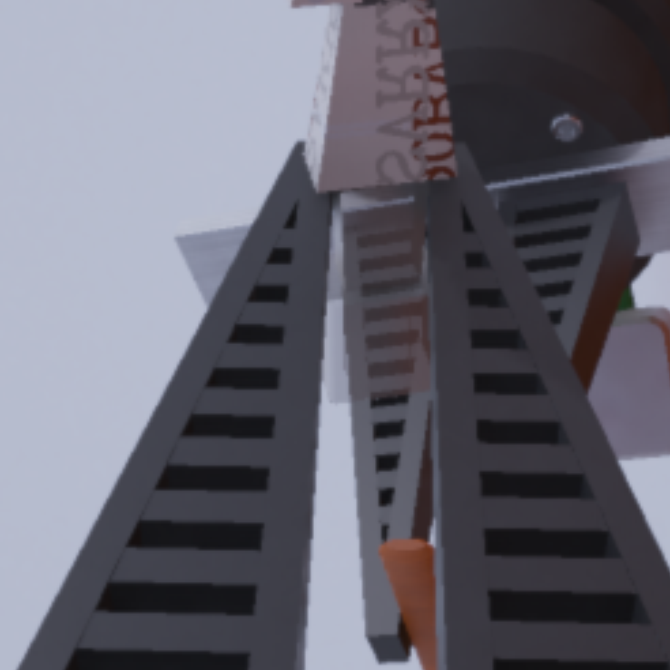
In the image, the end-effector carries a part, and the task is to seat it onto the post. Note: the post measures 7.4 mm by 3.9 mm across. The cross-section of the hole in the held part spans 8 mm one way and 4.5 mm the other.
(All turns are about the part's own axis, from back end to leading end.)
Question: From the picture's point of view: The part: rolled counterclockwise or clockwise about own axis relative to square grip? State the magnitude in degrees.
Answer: 13 deg counterclockwise
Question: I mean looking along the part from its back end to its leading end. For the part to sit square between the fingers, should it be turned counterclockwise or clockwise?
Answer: Clockwise
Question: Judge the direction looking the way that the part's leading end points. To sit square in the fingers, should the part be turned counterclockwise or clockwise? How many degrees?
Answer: 13 deg clockwise
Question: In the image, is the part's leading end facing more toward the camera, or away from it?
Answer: Away
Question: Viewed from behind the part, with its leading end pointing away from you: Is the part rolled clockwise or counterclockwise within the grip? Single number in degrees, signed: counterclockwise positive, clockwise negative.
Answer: 13
